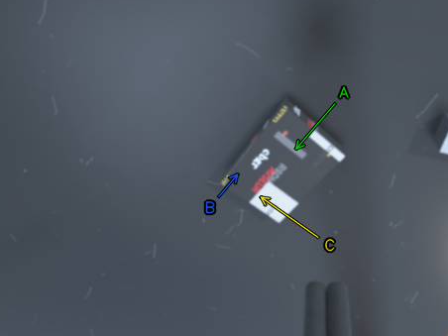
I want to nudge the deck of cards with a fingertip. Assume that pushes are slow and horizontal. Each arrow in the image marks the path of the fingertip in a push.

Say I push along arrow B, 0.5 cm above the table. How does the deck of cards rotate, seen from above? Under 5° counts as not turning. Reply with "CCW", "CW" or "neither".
CW
